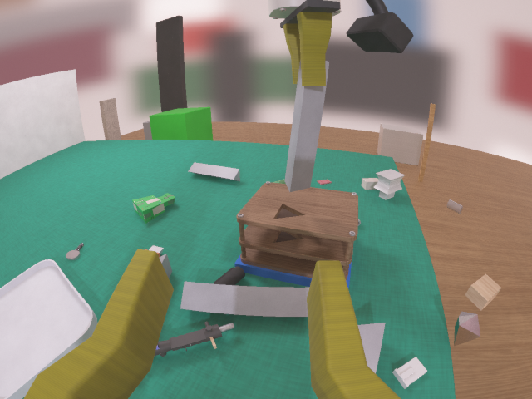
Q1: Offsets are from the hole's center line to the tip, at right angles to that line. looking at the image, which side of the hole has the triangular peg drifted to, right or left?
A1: right
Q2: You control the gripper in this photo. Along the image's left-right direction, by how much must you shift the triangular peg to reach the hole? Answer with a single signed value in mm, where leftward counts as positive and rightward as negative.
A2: +7.0 mm
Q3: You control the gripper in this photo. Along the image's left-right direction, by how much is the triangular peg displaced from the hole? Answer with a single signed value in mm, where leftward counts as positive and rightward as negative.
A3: -7.0 mm
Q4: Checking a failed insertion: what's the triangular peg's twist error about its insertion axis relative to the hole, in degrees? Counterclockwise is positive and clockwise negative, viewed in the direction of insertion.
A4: 25°
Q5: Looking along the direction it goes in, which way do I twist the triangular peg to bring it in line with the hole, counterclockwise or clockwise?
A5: Twist it 25° clockwise.
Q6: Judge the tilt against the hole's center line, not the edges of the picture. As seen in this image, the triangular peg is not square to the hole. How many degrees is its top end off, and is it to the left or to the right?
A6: 6 degrees, to the right
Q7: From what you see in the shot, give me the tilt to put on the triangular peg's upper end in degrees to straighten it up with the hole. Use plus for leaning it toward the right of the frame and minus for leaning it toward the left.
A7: -6°
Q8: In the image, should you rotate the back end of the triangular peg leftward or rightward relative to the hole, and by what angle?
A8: Leftward, 6°
